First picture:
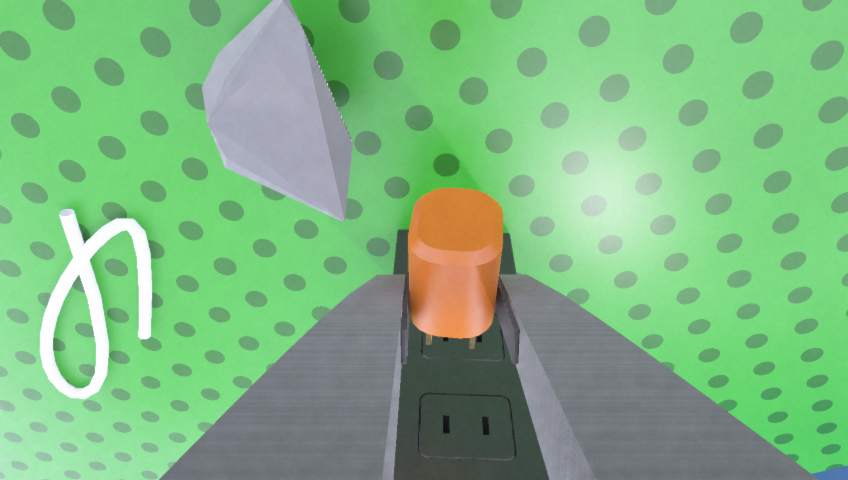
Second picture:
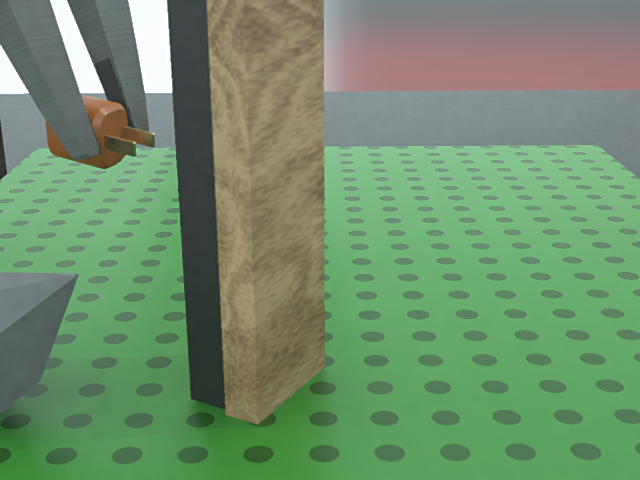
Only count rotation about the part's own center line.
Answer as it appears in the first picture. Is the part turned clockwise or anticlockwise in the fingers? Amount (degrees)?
Clockwise, 7 deg
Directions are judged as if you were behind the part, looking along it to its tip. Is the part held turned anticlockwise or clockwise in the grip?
Clockwise
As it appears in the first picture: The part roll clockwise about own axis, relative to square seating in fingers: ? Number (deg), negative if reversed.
7
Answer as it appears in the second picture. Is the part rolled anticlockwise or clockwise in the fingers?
Anticlockwise
